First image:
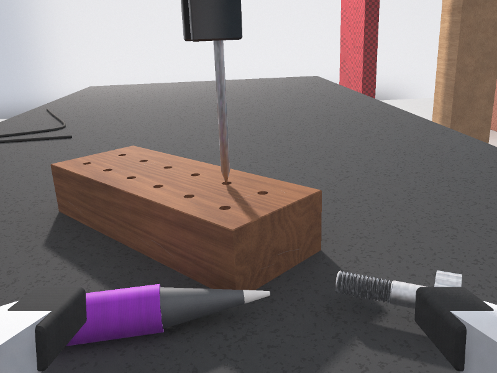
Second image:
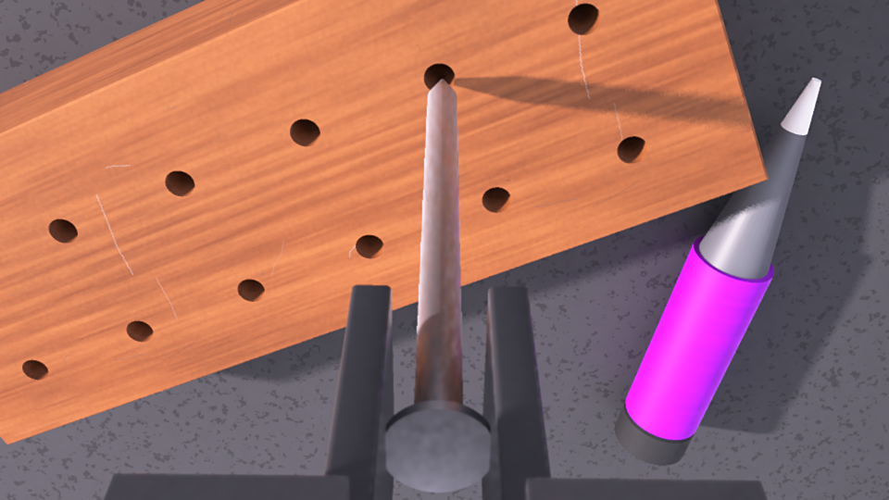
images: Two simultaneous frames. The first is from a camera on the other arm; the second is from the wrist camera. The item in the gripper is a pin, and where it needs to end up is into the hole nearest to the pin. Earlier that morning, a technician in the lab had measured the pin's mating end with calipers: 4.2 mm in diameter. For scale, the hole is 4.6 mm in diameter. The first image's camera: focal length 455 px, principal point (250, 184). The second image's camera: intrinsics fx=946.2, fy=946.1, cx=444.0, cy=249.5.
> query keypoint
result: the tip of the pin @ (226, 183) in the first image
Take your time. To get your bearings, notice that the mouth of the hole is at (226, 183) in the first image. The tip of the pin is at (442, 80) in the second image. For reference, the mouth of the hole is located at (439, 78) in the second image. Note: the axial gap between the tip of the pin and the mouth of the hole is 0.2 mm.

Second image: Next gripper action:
It's lined up and straight, so push it straight in.
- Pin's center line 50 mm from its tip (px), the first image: (220, 71)
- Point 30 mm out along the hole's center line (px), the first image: (222, 118)
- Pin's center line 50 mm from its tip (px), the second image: (440, 274)
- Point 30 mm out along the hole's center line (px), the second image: (434, 176)
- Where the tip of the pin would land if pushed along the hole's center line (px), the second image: (442, 80)
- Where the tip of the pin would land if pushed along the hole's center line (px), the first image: (226, 183)
